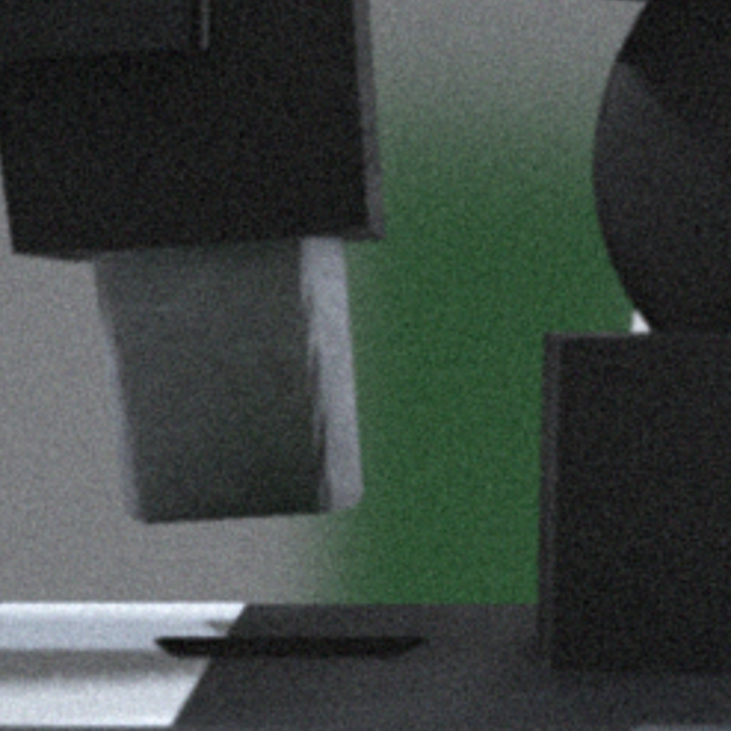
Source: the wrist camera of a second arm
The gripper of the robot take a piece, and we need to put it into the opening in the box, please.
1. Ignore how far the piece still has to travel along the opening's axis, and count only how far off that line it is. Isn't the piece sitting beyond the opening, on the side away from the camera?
Yes
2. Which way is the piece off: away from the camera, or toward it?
away
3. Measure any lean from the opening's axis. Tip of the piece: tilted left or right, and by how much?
Right by 4°
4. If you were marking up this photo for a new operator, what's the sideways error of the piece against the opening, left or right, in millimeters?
Left, 3 mm
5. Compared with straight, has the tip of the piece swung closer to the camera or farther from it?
closer
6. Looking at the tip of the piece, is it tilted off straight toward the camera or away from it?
Toward
